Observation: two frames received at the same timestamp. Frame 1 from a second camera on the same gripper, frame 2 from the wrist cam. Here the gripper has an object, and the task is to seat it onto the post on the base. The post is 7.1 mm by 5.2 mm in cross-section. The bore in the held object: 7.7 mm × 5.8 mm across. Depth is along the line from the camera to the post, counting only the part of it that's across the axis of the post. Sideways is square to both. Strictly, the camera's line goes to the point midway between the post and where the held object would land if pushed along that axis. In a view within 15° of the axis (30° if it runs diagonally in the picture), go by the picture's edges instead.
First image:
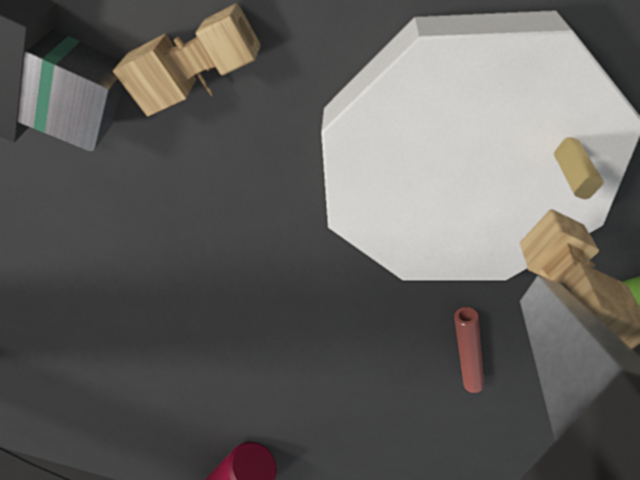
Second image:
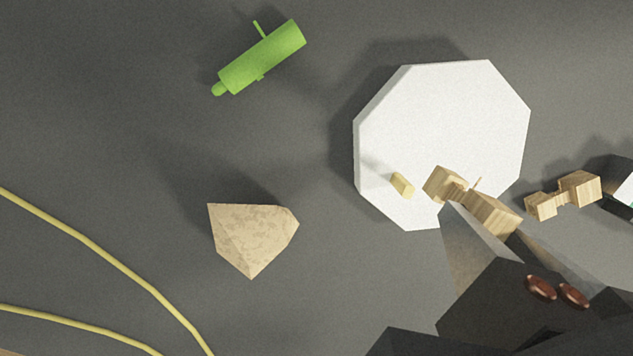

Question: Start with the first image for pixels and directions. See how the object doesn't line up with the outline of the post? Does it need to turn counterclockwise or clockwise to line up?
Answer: counterclockwise

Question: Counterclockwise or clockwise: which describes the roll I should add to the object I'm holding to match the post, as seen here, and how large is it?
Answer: Counterclockwise, 5°.

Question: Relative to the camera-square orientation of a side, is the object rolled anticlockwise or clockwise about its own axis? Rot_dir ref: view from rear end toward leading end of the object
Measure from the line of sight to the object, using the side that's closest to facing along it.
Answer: Anticlockwise

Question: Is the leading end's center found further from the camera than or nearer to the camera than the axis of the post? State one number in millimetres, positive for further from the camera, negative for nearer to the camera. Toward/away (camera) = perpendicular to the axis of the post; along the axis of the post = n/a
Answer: +2.1

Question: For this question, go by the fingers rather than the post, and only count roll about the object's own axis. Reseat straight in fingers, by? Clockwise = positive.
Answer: -5°

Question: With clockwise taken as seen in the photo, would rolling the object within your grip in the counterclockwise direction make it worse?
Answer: No

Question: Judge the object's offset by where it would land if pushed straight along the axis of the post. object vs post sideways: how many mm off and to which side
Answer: 12.6 mm, left

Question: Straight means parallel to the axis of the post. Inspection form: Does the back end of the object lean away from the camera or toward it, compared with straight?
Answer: The back end leans 7° toward the camera.
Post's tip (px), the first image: (588, 188)
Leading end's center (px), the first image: (551, 234)
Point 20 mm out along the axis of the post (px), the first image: (617, 240)
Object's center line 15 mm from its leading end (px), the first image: (567, 270)
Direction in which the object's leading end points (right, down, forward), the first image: [0.11, -0.59, 0.80]
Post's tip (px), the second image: (408, 192)
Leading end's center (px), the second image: (438, 180)
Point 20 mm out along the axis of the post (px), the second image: (427, 211)
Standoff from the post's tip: 8.4 mm
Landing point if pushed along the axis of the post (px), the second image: (429, 174)
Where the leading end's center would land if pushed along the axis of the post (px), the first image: (542, 213)

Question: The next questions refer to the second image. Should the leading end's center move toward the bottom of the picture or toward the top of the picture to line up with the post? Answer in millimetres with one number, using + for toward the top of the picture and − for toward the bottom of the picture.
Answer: -12.8

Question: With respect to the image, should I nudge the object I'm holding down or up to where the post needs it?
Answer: down

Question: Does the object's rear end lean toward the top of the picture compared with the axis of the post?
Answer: No

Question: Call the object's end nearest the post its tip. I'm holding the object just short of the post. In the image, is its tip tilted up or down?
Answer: Up
